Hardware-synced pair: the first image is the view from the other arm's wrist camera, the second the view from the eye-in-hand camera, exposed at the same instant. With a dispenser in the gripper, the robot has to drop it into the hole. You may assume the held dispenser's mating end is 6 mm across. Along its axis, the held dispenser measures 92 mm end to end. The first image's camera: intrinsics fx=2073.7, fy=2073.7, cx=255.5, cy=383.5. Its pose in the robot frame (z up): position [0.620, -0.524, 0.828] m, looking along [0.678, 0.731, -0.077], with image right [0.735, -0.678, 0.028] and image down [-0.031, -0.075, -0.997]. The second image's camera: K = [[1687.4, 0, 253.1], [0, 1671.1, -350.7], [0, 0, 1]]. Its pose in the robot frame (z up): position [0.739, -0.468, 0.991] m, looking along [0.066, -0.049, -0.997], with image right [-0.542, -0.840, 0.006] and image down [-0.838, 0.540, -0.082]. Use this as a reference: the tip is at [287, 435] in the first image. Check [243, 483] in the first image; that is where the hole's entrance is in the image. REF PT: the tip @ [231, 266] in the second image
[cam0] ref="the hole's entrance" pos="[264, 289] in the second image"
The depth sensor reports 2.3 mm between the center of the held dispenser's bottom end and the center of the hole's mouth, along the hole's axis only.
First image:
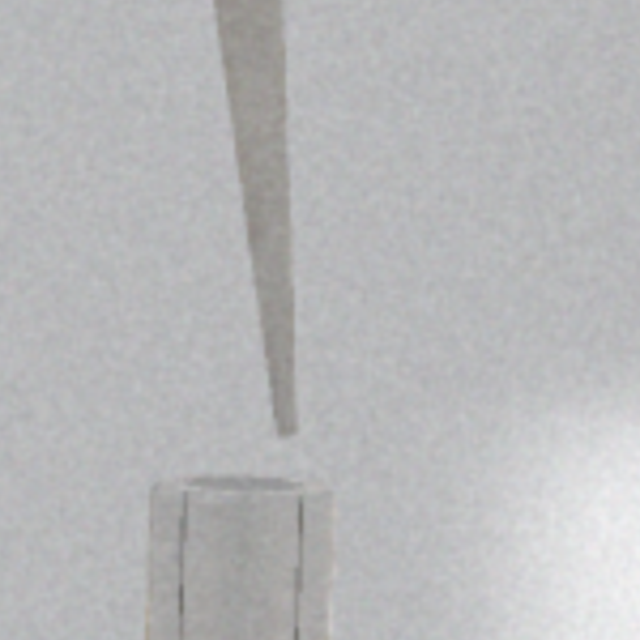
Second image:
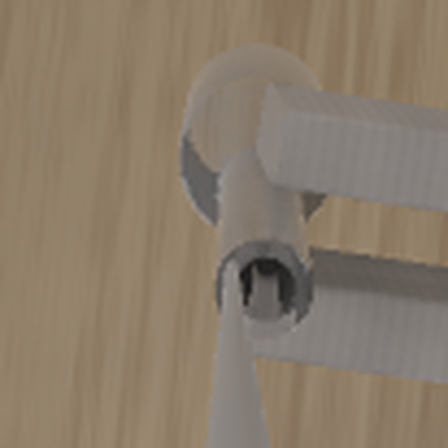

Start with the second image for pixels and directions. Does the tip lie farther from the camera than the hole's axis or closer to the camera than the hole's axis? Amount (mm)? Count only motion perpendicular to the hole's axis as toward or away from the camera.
3.0 mm closer
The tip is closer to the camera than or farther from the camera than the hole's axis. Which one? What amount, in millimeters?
3.0 mm closer
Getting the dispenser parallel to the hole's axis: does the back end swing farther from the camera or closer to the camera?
Closer
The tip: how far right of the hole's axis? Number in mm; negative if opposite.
-3.3
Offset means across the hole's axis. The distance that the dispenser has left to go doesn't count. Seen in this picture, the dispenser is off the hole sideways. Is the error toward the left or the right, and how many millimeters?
Toward the left, 3.3 mm
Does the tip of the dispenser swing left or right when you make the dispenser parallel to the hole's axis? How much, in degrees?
1° right
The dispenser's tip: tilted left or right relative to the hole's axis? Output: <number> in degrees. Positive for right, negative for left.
-1
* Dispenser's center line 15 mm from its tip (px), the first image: [263, 164]
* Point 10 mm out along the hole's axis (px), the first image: [249, 297]
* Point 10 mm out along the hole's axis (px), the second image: [265, 319]
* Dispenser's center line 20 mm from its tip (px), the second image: [235, 357]
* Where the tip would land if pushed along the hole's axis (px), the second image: [231, 259]
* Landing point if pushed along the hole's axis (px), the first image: [286, 476]
